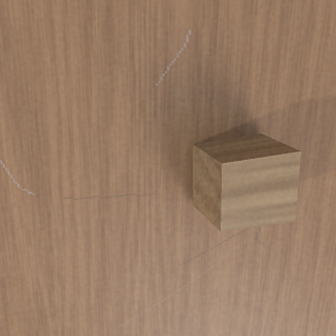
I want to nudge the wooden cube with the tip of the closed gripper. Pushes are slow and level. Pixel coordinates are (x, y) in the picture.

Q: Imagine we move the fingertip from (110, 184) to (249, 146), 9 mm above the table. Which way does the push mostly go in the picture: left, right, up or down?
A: right

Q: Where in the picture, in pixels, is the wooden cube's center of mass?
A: (241, 180)

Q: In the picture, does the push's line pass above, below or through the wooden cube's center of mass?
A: Above it

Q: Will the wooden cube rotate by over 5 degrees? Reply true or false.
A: true
